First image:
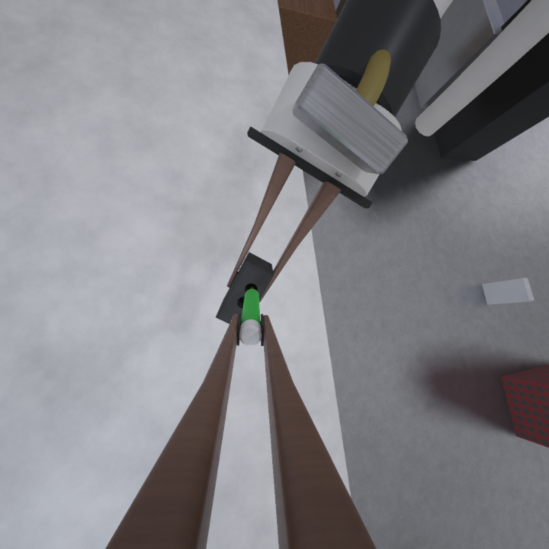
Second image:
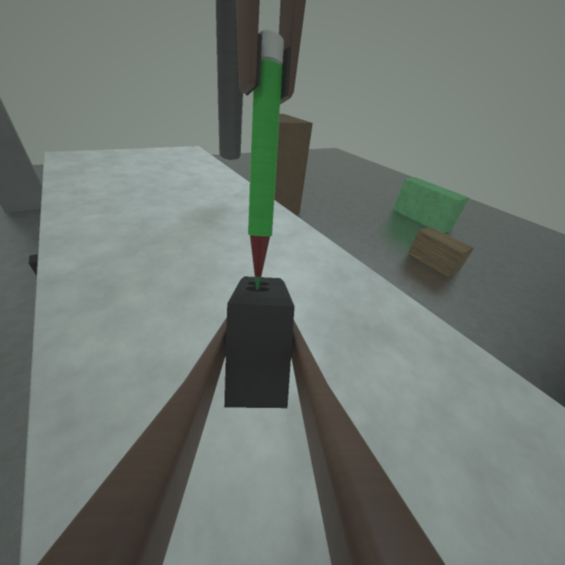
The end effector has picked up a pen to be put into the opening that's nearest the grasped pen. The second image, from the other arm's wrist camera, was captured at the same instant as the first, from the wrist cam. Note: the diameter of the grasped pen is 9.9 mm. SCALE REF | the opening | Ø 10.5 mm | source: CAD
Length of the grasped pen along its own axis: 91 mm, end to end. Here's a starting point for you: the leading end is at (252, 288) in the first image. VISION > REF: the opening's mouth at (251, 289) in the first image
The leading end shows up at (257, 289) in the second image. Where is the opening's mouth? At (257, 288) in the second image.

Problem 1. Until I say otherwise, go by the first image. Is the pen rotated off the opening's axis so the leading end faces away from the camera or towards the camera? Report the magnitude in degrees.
Away, 5°
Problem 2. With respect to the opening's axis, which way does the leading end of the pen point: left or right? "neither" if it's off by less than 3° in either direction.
neither
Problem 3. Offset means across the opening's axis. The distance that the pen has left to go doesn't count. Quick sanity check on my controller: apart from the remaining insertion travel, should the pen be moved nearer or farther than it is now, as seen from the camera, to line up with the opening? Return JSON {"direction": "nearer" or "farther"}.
{"direction": "farther"}
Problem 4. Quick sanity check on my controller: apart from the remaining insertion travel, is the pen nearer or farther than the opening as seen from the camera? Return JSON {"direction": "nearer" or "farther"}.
{"direction": "nearer"}
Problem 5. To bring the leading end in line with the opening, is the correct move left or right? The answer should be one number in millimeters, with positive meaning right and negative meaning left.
-0.6
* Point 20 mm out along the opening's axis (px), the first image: (249, 298)
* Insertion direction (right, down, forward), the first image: [-0.04, -0.25, 0.97]
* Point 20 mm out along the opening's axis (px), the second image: (259, 242)
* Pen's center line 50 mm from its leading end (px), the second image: (263, 163)
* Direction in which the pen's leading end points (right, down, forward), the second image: [-0.07, 0.97, 0.24]
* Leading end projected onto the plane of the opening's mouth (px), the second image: (257, 289)
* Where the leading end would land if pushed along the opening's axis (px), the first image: (252, 288)
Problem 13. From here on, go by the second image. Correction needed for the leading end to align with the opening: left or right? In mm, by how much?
Right, 0.1 mm
